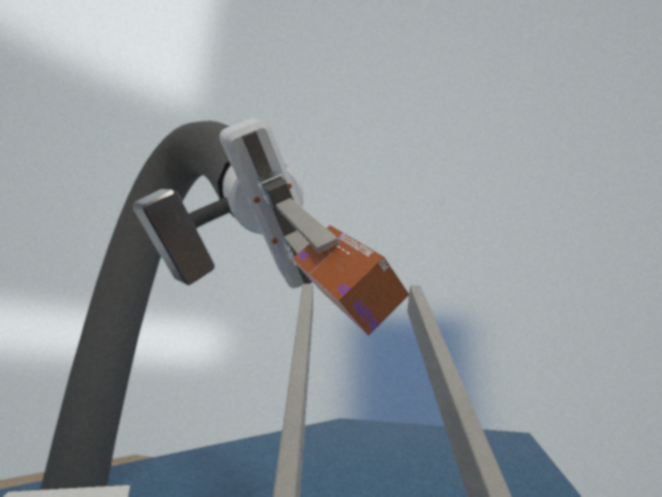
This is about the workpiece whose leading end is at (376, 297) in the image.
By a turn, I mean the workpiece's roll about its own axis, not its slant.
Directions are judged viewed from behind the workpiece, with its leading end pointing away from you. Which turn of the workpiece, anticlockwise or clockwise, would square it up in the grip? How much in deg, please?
anticlockwise, 16 degrees
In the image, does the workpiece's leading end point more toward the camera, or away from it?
toward
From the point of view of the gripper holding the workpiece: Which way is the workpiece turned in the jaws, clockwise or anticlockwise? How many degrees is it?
clockwise, 16 degrees
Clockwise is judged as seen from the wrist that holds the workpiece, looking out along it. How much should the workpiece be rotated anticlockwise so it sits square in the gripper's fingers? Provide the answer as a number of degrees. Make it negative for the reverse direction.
+16
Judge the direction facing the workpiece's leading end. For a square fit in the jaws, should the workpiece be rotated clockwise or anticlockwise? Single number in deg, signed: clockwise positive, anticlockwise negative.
+16
